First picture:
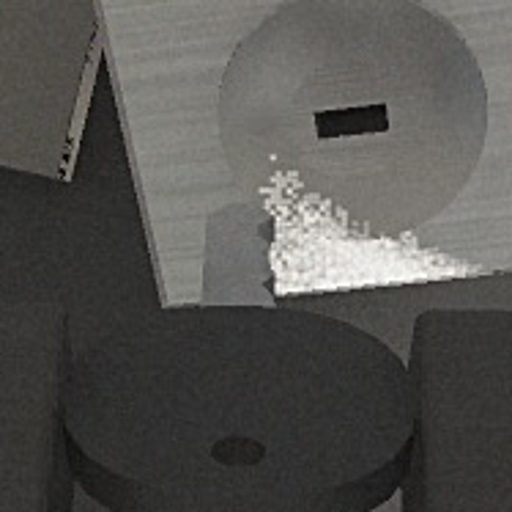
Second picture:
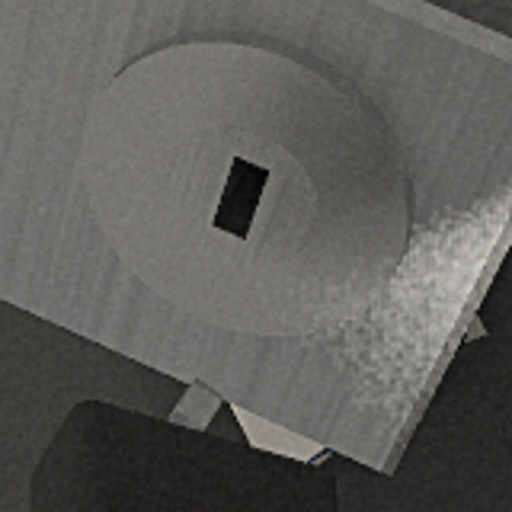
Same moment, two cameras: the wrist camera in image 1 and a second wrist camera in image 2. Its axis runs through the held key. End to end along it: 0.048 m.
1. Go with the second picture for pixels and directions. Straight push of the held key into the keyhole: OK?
Not yet. Tilt the held key's rear end 5 degrees away from the camera, pivoting on its leading end. Roll it 11 degrees counterclockwise, as seen from its rear end. Shift the held key 5 mm left and 10 mm toward the camera. Then push it straight in.
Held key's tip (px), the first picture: (243, 214)
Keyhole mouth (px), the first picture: (351, 121)
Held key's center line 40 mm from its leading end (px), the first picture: (238, 448)
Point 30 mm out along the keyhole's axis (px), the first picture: (340, 262)
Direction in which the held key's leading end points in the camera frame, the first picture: [0.01, -0.52, 0.86]
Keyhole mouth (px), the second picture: (240, 198)
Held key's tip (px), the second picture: (203, 394)
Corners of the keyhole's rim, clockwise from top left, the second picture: (234, 155), (270, 170), (245, 240), (211, 224)
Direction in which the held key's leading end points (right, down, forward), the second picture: [0.37, -0.65, 0.66]
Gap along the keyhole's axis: 11 mm
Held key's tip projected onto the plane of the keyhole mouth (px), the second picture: (247, 314)
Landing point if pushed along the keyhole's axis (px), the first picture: (252, 168)
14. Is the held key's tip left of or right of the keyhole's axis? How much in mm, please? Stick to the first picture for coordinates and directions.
Left, 9 mm
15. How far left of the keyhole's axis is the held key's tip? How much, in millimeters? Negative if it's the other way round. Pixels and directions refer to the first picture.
9
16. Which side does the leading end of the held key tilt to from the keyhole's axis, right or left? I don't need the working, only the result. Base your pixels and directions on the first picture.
Left
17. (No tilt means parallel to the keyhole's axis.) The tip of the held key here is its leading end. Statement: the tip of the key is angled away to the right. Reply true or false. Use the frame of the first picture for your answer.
false
